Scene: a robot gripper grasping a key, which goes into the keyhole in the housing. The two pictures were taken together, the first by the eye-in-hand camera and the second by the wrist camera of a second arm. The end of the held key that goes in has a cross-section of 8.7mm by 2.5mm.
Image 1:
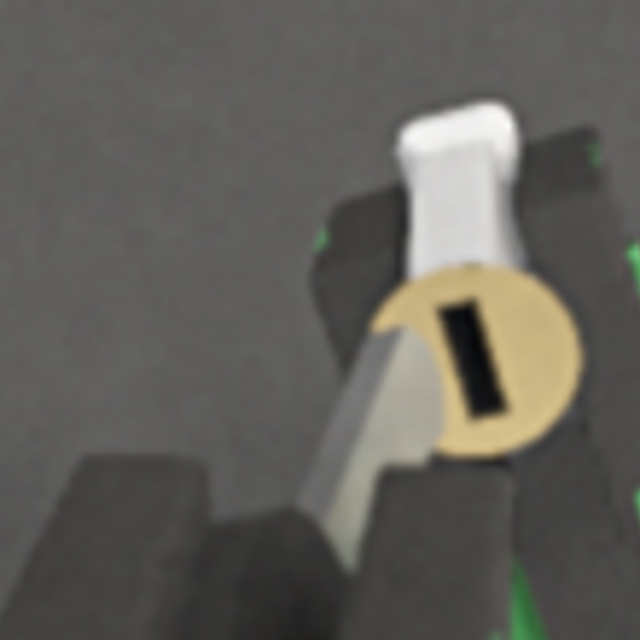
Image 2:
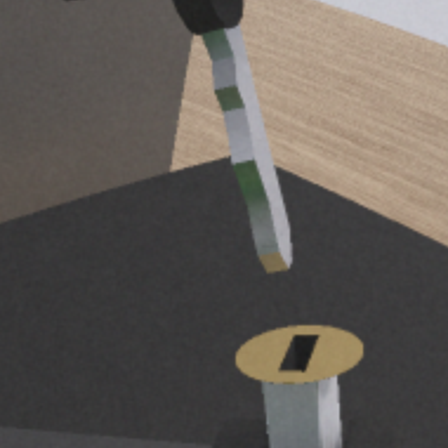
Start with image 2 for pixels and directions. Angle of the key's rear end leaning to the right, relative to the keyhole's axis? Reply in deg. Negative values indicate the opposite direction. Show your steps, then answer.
Tip at (279, 266)
20 mm back along its center line: (237, 100)
If it were straight, that would be at (267, 95)
The difference has a component of 30.4 px to the left
At about 9.33 px/mm, that's 30.4 / 9.33 = 3.3 mm
Its rear end leans asin(3.3 / 20) = 9° that way, so its tip points to the right
Answer: -9
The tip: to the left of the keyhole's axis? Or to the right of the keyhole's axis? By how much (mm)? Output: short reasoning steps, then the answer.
Tip at (279, 266), keyhole at (299, 353)
Gap along the axis ≈ 8.8 mm
Pushed straight in, it lands at (285, 335)
Its miss has a component of 11.9 px to the left
Scale that way ≈ 8.57 px/mm
Offset = 11.9 / 8.57 = 1.4 mm
Answer: left, 1.4 mm
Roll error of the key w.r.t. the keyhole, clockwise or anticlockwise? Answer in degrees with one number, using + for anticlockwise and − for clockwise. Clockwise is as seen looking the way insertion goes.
4
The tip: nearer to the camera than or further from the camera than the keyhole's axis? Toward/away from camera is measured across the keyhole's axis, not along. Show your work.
Image 2: tip at (279, 266), keyhole at (299, 353)
Image 1: tip at (418, 365), keyhole at (473, 360)
Let g be the gap along the axis, d the offset away from image 2's camera, and s the offset to the right in image 2
s ≈ -1.4 mm
In image 2 it looks 10.1 mm out along the axis: 0.9 g + 0.44 d = 10.1
In image 1 it looks 0.3 mm out along the axis: 0.41 g - 0.8 d - 0.44 s = 0.3
Solving: g = 8.8 mm, d = 4.9 mm
Answer: further
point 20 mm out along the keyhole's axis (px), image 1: (472, 494)
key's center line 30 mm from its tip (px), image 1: (322, 621)
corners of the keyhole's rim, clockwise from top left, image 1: (433, 306), (477, 295), (511, 413), (469, 423)
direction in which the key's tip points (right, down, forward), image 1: [0.13, -0.56, 0.82]
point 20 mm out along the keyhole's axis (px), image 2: (286, 184)
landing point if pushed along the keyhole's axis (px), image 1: (421, 312)
